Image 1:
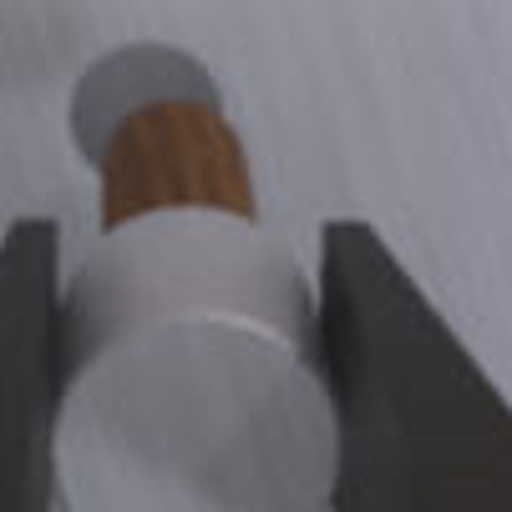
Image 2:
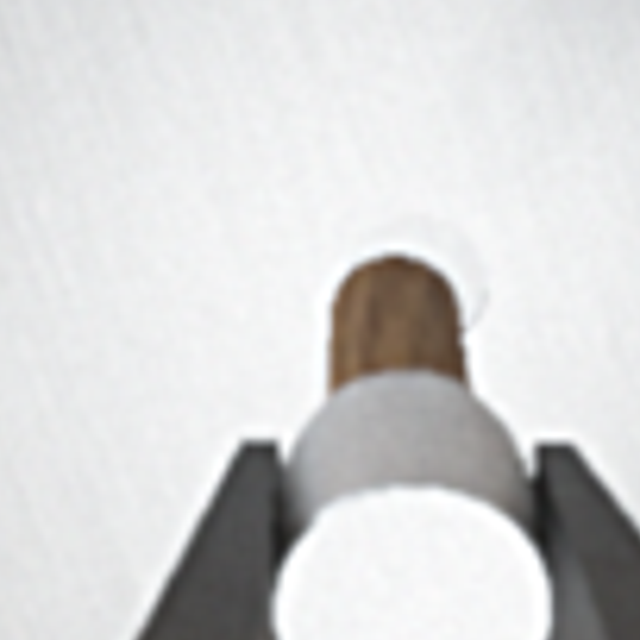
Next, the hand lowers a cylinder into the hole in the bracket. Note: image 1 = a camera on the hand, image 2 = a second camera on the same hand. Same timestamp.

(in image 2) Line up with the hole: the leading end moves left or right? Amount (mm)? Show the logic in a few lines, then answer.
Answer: Leading end at (394, 317), hole at (416, 284)
Gap along the axis ≈ 14.7 mm
Pushed straight in, it lands at (391, 276)
Its miss has a component of 23.5 px left
Scale that way ≈ 9.01 px/mm
Offset = 23.5 / 9.01 = 2.6 mm
So: Right, 2.6 mm
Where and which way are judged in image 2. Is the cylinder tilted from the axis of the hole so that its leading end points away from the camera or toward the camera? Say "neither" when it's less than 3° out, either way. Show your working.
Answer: Leading end at (394, 317)
50 mm back along its center line: (406, 512)
If it were straight, that would be at (407, 503)
The difference has a component of 9.5 px away from the camera
At about 10.94 px/mm, that's 9.5 / 10.94 = 0.9 mm
Its tail end leans asin(0.9 / 50) = 1° that way, so its leading end points toward the camera
So: neither
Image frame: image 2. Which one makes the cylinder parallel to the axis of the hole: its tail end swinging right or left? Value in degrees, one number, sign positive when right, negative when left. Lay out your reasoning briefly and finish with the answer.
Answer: Leading end at (394, 317)
50 mm back along its center line: (406, 512)
If it were straight, that would be at (407, 503)
The difference has a component of 1.5 px left
At about 11.96 px/mm, that's 1.5 / 11.96 = 0.1 mm
Its tail end leans asin(0.1 / 50) = 0° that way
So: 0
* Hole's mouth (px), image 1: (146, 116)
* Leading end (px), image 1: (174, 168)
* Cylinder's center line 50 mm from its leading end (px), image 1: (189, 355)
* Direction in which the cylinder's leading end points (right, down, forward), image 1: [-0.03, -0.17, 0.99]
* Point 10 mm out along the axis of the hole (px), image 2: (418, 312)
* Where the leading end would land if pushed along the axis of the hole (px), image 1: (172, 125)
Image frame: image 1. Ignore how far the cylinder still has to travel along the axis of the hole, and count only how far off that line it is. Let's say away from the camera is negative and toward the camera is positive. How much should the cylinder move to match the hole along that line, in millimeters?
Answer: +1.1 mm
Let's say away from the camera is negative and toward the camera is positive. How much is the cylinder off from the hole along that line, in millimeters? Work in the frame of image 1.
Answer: -1.1 mm
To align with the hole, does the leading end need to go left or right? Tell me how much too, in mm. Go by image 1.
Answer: Left, 2.6 mm
